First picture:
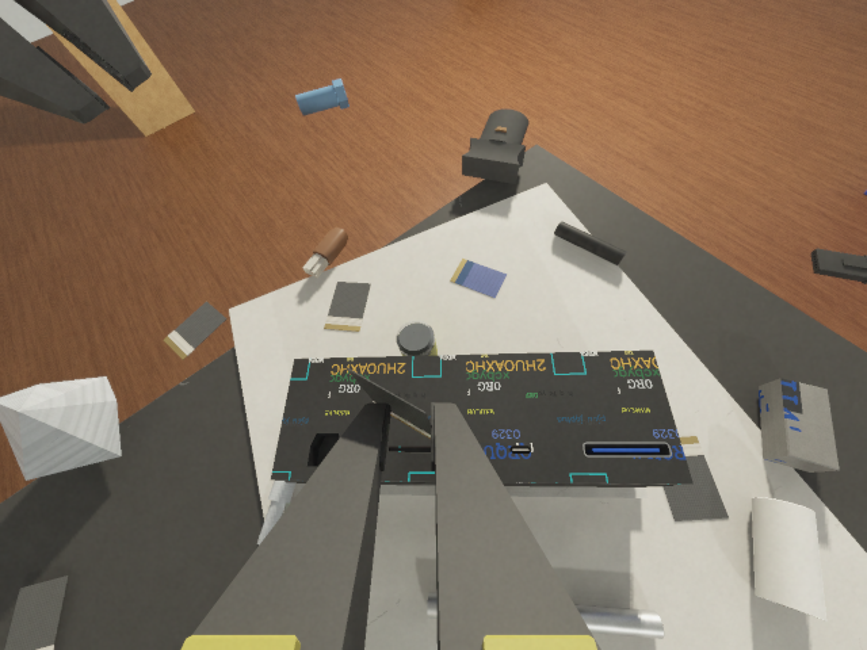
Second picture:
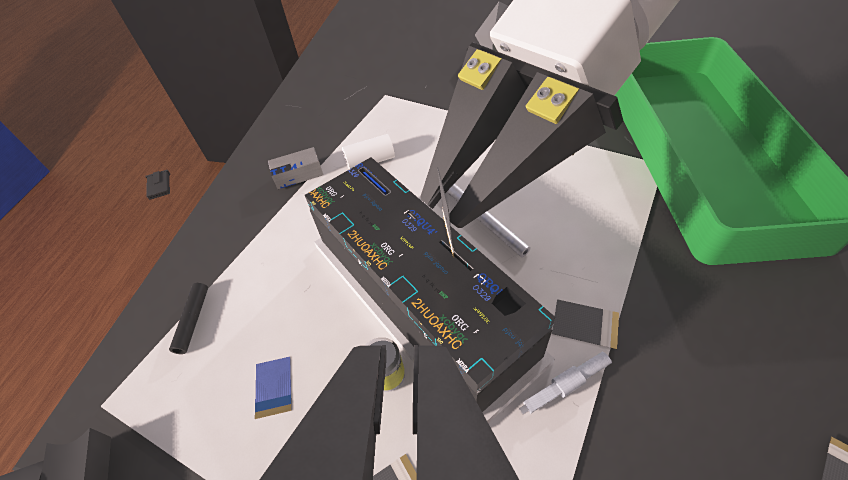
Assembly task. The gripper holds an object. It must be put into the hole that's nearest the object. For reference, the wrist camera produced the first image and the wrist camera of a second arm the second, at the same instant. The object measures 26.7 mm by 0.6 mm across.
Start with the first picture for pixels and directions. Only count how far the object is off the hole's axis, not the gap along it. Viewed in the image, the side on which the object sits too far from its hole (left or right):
Left
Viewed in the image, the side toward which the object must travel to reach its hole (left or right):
Right
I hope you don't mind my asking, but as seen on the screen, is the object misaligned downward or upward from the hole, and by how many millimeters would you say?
Upward, 6.2 mm
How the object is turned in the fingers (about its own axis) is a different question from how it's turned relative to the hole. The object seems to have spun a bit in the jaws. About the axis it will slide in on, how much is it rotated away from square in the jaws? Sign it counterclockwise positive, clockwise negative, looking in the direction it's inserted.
-31°
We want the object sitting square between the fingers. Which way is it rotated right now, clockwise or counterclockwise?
Right now it's rotated clockwise, by 31°.
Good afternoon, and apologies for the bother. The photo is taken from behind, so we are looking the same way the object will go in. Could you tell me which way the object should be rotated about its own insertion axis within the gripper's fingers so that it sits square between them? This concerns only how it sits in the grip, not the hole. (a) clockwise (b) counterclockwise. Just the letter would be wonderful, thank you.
b
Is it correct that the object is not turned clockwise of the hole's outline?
No
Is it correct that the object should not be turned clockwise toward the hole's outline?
Yes
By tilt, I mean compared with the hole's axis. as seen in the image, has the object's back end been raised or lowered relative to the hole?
it's been raised.
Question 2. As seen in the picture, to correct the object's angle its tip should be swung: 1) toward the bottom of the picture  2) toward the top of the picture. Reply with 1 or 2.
2
